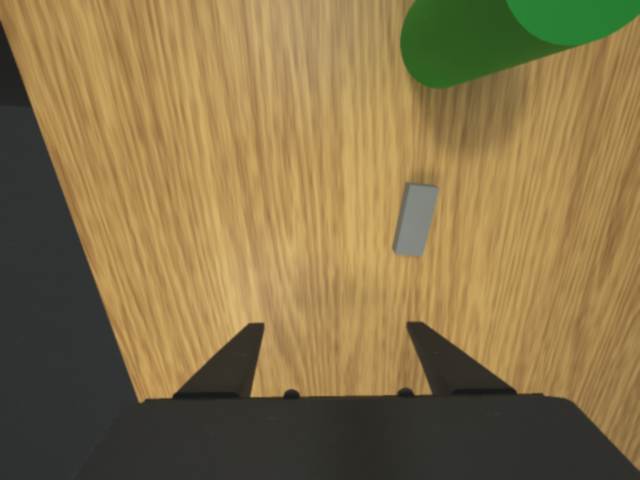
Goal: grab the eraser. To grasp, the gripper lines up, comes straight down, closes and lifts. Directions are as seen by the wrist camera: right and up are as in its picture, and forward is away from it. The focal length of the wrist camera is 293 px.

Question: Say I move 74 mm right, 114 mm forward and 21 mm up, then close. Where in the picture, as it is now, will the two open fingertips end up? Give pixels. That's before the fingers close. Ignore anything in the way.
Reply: (374, 263) and (452, 262)

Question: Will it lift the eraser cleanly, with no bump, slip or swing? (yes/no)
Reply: no
